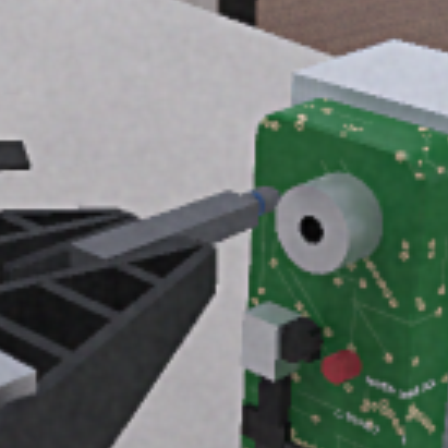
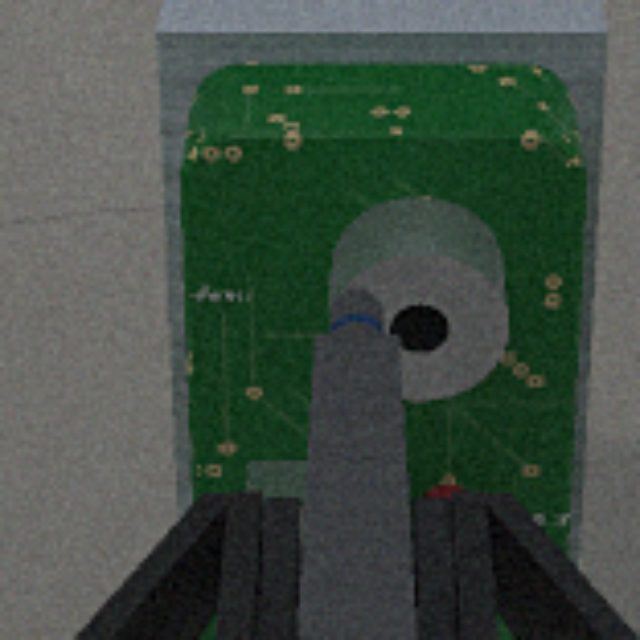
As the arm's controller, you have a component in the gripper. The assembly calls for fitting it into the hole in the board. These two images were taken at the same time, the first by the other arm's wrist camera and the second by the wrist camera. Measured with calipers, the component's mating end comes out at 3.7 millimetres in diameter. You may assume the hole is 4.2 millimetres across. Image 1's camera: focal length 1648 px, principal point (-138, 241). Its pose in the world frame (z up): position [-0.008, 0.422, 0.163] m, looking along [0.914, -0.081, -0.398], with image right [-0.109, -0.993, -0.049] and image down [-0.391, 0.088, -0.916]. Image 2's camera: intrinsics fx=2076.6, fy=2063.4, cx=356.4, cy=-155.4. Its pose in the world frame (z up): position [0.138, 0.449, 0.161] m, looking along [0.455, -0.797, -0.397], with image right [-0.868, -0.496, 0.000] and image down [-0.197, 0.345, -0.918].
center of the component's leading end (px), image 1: (274, 196)
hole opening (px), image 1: (311, 229)
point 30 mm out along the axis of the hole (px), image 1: (156, 292)
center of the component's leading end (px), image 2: (356, 299)
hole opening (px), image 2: (419, 329)
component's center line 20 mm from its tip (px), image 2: (356, 498)
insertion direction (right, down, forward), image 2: [0.00, -0.40, 0.92]
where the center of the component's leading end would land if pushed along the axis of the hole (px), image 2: (356, 276)
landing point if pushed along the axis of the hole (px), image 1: (287, 191)
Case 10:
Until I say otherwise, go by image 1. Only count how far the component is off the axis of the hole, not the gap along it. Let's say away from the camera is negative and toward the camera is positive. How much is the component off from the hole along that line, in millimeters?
-1.3 mm
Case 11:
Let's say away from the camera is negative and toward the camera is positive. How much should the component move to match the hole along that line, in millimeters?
+1.3 mm
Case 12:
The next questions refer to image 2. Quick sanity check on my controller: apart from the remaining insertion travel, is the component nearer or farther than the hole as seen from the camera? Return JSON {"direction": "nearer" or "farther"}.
{"direction": "nearer"}
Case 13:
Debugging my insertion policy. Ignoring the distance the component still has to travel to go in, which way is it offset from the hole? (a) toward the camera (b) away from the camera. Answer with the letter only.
a
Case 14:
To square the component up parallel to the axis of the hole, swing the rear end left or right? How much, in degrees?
0°
